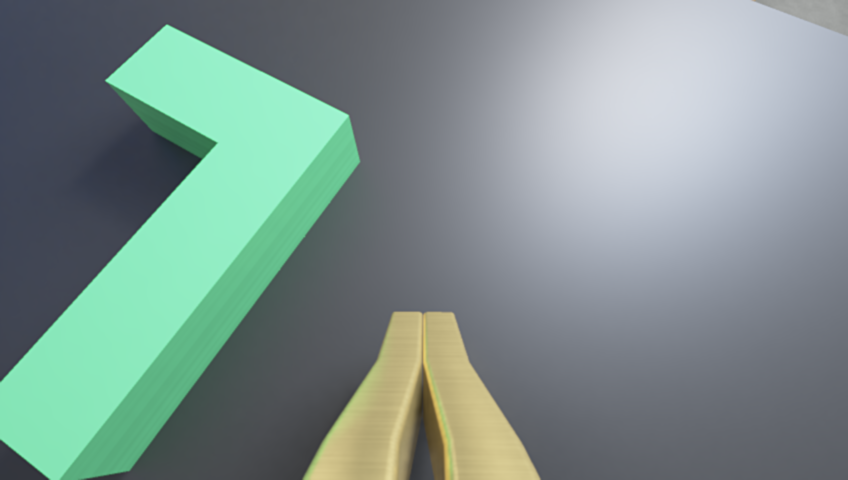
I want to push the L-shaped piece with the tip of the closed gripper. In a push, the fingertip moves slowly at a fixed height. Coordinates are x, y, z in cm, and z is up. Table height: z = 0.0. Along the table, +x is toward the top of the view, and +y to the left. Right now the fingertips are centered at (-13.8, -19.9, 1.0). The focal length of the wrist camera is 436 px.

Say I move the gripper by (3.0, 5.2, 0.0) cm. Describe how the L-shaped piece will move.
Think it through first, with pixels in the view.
The push goes from (422, 341) to (226, 226).
In the view, it goes mostly left.
The center of mass is at (208, 211). Projected to the push's height, it's at (211, 214).
The push's line passes through the center of mass.
Pushing left, through the center of mass, slides it with almost no turn.
Answer: It slides along with almost no turn.

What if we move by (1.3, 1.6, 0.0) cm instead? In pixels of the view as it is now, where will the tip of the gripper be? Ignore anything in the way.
(358, 289)

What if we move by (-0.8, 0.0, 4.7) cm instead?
(423, 347)
